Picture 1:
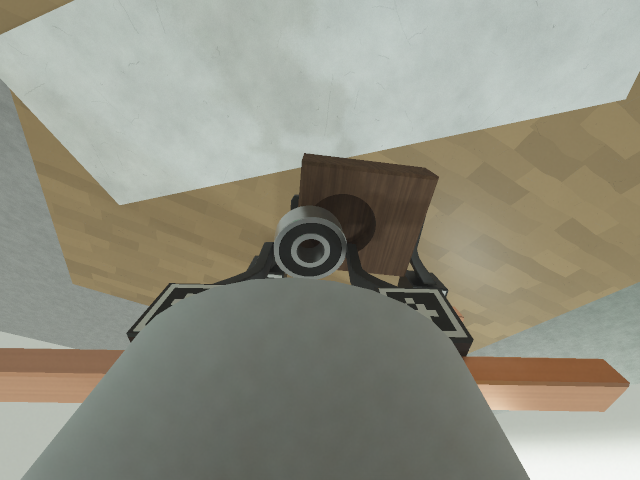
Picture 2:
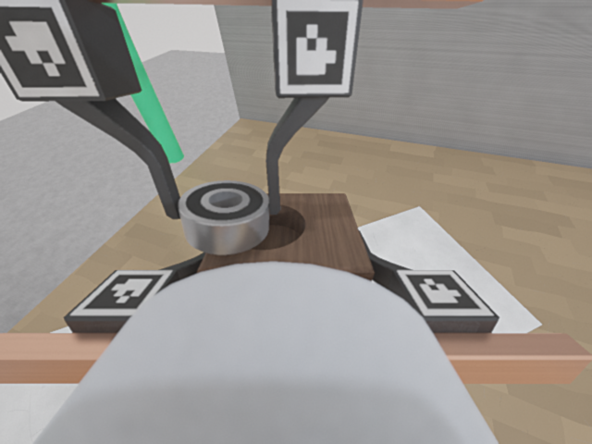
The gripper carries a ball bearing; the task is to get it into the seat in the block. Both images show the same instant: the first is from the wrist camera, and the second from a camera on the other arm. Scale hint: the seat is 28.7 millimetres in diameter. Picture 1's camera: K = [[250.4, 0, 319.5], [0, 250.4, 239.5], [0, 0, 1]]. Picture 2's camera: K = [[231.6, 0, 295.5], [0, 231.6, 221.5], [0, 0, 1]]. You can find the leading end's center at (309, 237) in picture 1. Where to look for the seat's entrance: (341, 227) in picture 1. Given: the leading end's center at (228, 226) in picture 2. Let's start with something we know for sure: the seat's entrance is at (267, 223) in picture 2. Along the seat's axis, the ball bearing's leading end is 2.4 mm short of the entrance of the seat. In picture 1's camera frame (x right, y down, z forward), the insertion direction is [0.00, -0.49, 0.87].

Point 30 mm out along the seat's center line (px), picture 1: (347, 269)
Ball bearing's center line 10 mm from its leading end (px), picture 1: (310, 249)
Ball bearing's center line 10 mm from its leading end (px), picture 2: (226, 201)
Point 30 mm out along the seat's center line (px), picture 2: (259, 141)
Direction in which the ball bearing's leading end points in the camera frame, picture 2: [-0.10, 0.81, 0.57]
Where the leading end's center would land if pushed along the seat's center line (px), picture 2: (229, 232)
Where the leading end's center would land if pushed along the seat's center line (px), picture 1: (309, 234)
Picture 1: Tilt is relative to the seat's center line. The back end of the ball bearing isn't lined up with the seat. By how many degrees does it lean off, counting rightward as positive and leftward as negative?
+6°
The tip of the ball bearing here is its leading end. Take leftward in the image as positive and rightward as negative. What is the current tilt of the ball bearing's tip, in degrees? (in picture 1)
6°
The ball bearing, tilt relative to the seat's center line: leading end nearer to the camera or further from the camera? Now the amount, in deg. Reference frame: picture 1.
0°
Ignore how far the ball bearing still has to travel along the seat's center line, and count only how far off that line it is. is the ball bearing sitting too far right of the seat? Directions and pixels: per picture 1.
no
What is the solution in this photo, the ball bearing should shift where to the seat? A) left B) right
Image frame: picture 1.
B
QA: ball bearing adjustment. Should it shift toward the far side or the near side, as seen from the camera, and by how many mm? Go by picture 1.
Near side, 3 mm
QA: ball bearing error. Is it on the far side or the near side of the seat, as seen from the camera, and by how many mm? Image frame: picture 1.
Far side, 3 mm
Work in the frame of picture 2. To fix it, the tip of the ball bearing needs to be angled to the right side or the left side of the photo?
It needs to be angled to the right side.
